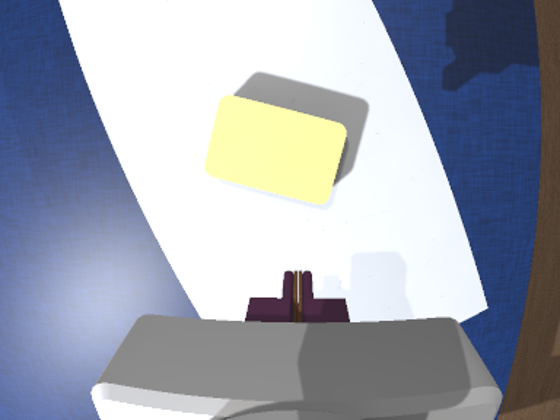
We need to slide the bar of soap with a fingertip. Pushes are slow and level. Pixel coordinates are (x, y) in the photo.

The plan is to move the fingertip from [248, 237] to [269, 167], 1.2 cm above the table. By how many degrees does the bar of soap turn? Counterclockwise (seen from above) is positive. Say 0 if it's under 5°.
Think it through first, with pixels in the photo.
In the photo, it goes mostly up.
The center of mass is at [275, 148].
The push's line passes through the center of mass.
Pushing up, through the center of mass, slides it with almost no turn.
Answer: 0
